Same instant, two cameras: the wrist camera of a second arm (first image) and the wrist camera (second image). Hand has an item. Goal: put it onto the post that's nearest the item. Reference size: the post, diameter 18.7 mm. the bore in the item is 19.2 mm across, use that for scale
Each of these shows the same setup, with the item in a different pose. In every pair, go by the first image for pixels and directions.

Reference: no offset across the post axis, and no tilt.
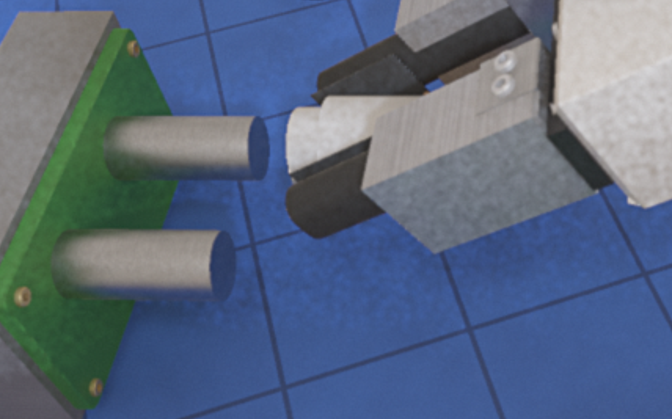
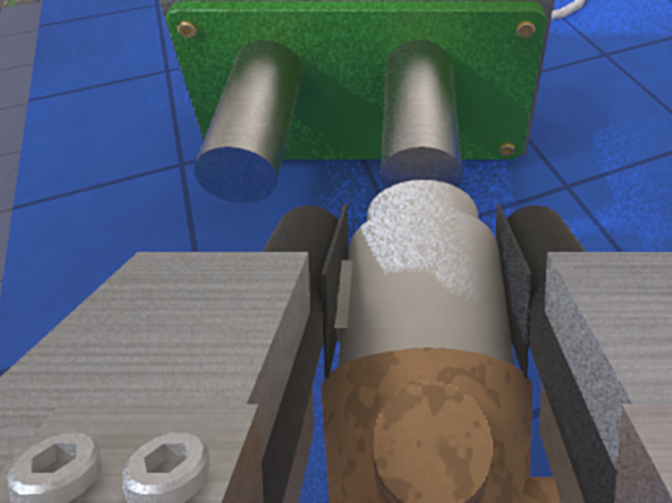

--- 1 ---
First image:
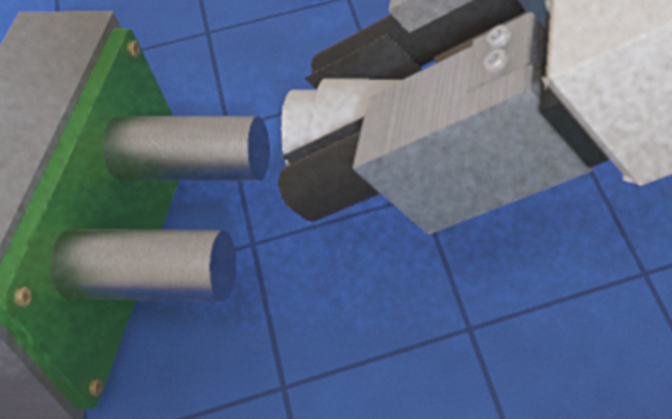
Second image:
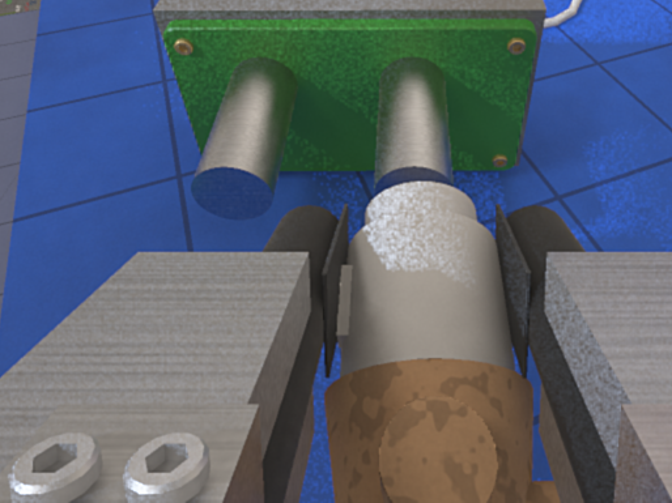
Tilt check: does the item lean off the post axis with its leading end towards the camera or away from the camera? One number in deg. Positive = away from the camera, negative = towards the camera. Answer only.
-2
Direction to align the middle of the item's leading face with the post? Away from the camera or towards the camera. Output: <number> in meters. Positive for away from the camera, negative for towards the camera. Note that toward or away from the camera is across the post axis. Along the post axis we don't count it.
0.0033
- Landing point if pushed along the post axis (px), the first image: (254, 131)
